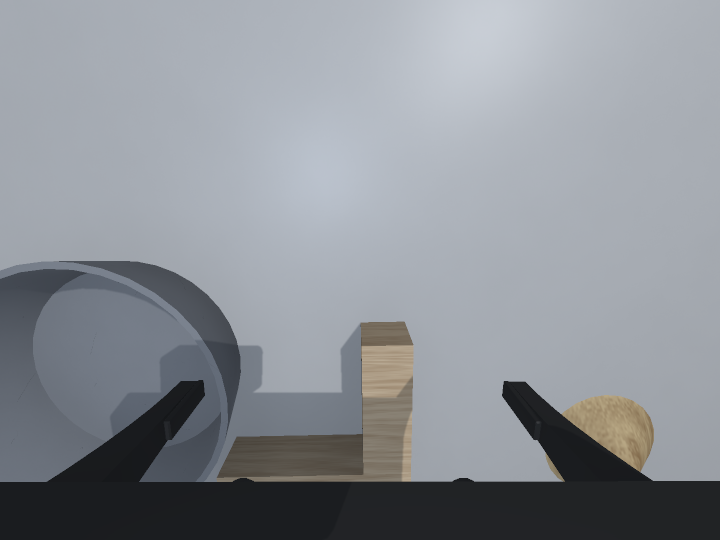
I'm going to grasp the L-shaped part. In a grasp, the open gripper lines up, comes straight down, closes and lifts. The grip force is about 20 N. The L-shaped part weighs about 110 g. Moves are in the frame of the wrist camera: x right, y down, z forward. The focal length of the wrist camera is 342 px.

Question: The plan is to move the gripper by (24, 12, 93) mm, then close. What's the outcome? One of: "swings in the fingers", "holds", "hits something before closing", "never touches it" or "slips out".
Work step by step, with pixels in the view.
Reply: Open fingertips: (312, 354) and (478, 355)
Their height above the table: 5 mm
Way in: clear.
The fingers overlap it by 29 mm from their tips.
Width at the pads: 27 mm
Once gripped, the pads press on it head-on.
Weight: about 110 g
Center of mass: (345, 441), 57 mm horizontally from the middle of where it's gripped
The pads can hold that.
Answer: holds
